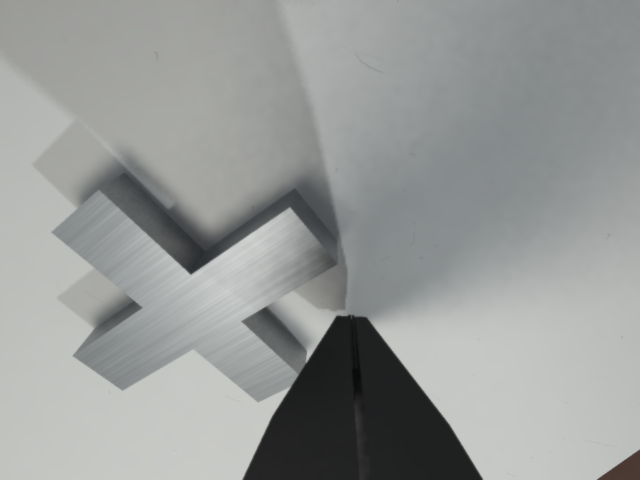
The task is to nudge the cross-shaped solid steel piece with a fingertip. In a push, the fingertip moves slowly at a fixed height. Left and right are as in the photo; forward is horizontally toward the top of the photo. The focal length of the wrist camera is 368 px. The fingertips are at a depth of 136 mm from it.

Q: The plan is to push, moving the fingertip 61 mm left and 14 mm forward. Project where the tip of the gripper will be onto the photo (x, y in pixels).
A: [178, 298]

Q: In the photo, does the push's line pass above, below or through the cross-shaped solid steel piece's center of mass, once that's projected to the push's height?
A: Through it

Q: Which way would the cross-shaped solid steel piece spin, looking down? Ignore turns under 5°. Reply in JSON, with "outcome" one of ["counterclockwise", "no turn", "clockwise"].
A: {"outcome": "no turn"}

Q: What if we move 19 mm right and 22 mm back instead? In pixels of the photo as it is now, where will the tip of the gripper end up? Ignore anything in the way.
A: [394, 373]

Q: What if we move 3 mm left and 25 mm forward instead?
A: [342, 276]
